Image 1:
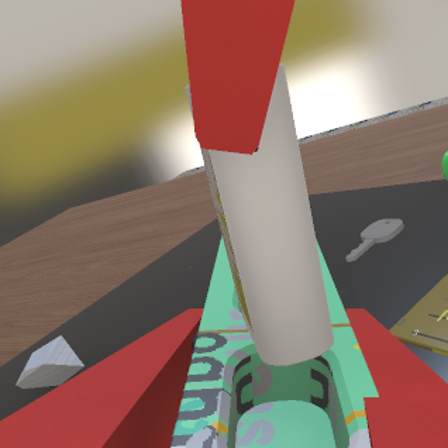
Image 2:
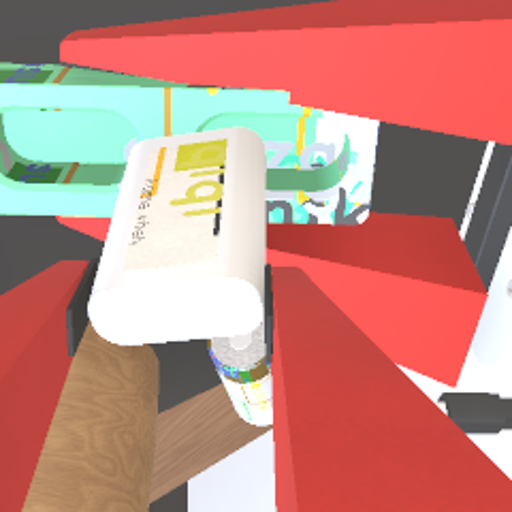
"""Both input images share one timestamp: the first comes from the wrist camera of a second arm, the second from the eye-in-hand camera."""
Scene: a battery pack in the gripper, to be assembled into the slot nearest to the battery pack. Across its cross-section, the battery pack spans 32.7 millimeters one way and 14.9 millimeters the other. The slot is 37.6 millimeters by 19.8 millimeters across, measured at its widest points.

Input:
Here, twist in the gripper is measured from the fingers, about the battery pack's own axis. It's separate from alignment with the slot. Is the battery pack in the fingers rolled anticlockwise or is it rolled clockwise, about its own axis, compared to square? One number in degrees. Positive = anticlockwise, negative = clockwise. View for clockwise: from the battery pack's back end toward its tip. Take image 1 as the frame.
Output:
11
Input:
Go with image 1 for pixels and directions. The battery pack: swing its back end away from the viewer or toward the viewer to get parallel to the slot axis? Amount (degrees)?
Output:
0 deg
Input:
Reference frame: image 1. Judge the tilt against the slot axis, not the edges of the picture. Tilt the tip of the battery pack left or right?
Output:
Left
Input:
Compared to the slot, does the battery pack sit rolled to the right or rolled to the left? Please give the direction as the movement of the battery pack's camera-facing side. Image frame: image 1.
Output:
Right
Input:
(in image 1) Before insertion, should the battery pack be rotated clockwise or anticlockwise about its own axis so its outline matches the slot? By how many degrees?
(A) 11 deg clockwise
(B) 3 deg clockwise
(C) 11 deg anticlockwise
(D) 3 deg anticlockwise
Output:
A
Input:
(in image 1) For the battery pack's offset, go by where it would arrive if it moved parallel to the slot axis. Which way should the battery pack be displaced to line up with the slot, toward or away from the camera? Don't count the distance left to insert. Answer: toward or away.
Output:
toward
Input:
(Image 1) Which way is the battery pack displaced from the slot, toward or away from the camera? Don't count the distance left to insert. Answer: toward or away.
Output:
away
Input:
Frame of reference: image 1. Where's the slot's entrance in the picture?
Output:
(285, 393)
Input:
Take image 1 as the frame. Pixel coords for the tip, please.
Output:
(284, 326)
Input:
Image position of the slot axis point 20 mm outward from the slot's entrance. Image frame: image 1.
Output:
(282, 291)
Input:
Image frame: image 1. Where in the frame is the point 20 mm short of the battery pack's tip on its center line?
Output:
(265, 238)
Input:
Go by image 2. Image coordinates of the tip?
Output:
(197, 158)
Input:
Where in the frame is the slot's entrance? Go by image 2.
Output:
(273, 157)
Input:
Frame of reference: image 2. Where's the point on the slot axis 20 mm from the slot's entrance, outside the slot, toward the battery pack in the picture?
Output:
(275, 194)
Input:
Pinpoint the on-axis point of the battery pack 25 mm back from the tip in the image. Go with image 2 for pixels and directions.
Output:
(188, 224)
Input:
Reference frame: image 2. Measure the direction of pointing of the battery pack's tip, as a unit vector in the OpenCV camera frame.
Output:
[0.05, -0.60, 0.80]
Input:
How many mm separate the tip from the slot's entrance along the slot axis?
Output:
4.2 mm
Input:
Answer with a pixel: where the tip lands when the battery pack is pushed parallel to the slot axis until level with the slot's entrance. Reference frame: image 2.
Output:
(199, 151)
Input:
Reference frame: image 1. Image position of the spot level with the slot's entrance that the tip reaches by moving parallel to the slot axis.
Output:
(284, 343)
